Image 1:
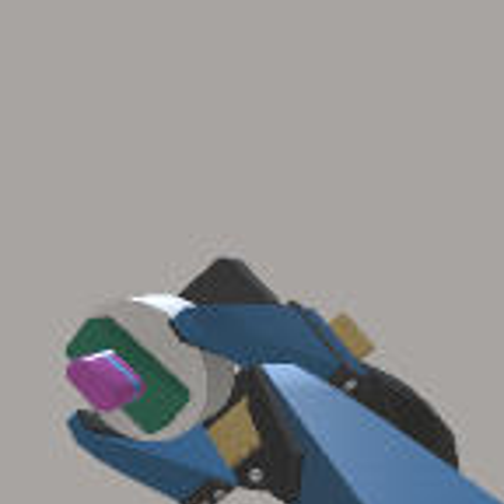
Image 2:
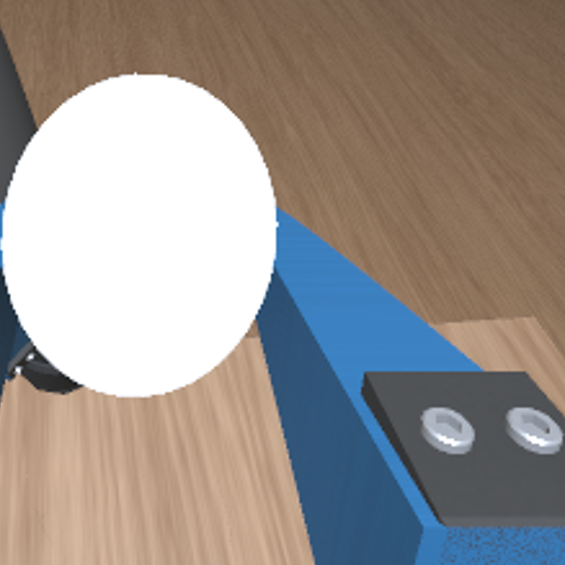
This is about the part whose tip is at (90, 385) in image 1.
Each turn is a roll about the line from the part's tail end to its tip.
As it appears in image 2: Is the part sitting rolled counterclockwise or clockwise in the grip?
clockwise

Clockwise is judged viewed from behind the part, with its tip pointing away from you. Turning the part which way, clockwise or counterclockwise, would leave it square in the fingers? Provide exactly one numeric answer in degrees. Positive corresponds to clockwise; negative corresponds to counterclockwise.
-7

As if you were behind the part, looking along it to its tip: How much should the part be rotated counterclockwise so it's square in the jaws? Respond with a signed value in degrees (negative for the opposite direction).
7
